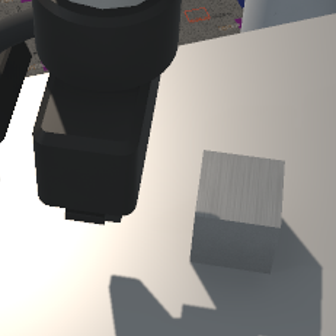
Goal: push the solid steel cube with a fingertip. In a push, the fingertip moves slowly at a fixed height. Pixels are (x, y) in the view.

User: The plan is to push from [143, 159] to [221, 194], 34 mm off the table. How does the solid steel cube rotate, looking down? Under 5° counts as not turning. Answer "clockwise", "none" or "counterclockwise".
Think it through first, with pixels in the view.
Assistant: In the view, it goes mostly right.
The center of mass is at [236, 211]. Projected to the push's height, it's at [238, 201].
The push's line passes through the center of mass.
Pushing right, through the center of mass, slides it with almost no turn.
Answer: none
